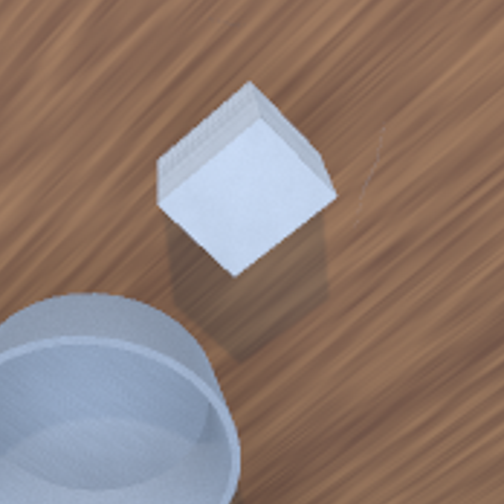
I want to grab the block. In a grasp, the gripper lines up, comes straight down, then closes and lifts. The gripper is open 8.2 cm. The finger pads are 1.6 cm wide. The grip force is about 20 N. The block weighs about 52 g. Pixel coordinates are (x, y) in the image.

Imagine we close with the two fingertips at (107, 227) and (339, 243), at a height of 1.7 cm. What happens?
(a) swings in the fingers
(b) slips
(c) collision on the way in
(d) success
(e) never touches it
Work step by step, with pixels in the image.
Way in: clear.
The fingers overlap it by 1.7 cm from their tips.
They meet a corner or a slope.
That's too steep for friction to hold.
Answer: b
